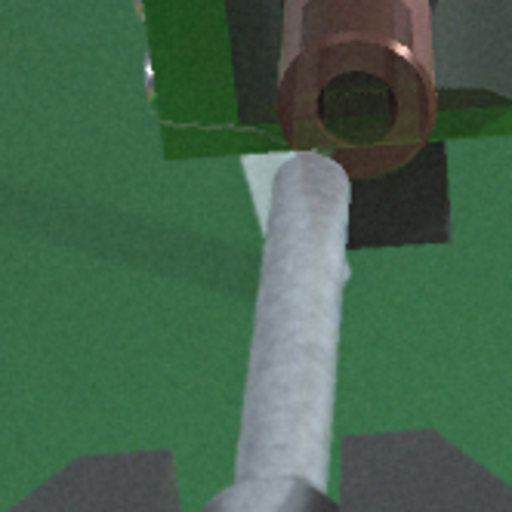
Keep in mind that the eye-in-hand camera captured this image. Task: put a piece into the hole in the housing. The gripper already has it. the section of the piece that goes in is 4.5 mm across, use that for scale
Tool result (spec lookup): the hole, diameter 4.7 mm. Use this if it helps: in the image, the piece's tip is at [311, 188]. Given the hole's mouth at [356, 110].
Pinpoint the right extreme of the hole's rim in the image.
[397, 111]
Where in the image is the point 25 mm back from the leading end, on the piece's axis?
[284, 445]
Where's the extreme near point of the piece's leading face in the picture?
[311, 153]
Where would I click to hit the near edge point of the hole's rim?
[357, 71]
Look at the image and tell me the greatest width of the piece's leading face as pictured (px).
78 px
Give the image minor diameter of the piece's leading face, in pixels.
68 px
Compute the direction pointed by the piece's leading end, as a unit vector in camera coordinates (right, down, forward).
[0.02, -0.60, 0.80]
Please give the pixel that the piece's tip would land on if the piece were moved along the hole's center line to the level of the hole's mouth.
[312, 171]
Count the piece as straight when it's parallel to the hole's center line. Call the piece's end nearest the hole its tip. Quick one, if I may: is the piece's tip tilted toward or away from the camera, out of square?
Toward
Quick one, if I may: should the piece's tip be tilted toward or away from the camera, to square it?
Away
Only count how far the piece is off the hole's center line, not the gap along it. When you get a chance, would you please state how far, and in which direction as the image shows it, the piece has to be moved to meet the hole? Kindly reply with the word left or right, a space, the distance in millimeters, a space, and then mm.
right 2.5 mm
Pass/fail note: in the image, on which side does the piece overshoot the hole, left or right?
Left
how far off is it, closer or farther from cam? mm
farther, 3.9 mm
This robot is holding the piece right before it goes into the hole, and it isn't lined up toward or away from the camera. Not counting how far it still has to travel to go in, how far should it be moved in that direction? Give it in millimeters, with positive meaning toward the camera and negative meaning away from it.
+3.9 mm
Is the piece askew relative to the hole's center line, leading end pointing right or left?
Right
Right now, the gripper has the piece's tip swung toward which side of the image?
Right
